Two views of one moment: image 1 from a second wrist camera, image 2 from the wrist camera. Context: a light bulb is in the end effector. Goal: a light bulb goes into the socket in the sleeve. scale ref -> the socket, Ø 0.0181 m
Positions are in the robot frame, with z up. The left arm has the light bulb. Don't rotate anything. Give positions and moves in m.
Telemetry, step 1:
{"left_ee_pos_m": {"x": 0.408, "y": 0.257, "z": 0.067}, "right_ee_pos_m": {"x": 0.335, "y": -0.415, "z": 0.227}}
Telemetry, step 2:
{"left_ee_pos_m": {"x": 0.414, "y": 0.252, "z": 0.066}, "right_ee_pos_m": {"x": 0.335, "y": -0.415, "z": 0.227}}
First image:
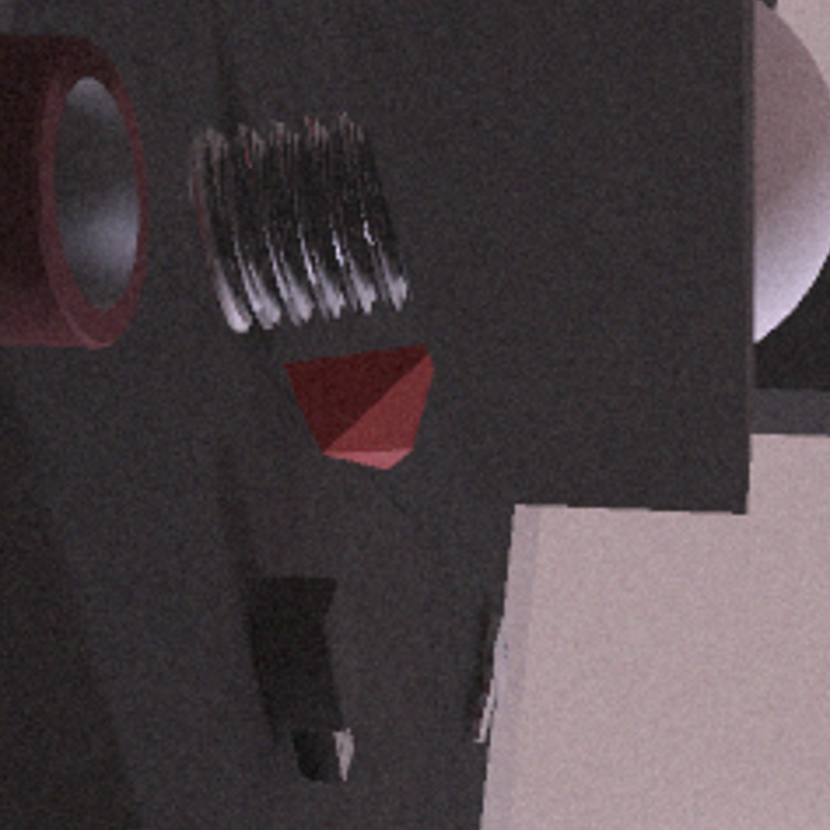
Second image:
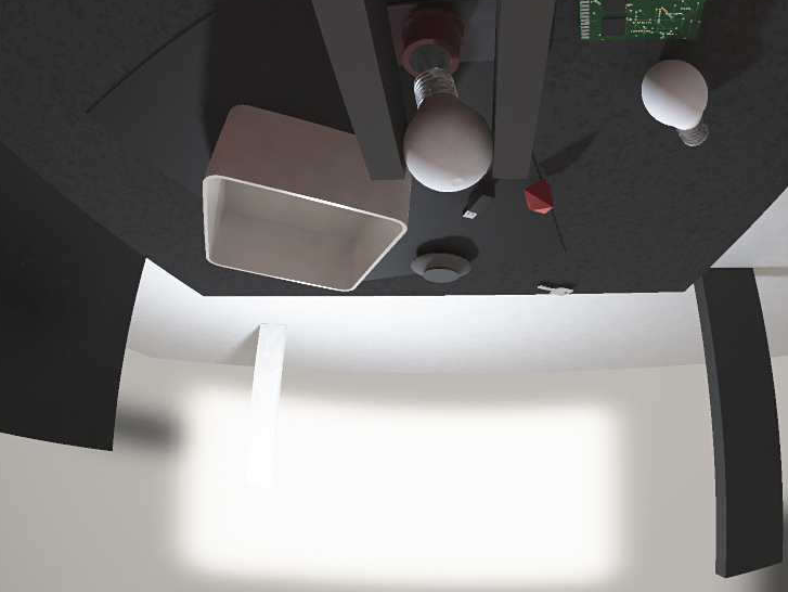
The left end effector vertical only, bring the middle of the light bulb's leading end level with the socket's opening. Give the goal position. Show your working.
Now at {"x": 0.414, "y": 0.252, "z": 0.066}
Move by {"x": 0.000, "y": 0.000, "z": -0.008}
x: 0.414 + 0.000 = 0.414
y: 0.252 + 0.000 = 0.252
z: 0.066 - 0.008 = 0.058
Final answer: {"x": 0.414, "y": 0.252, "z": 0.058}

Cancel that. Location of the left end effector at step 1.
{"x": 0.408, "y": 0.257, "z": 0.067}

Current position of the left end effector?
{"x": 0.414, "y": 0.252, "z": 0.066}

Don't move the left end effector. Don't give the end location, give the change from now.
{"x": 0.000, "y": 0.000, "z": 0.000}
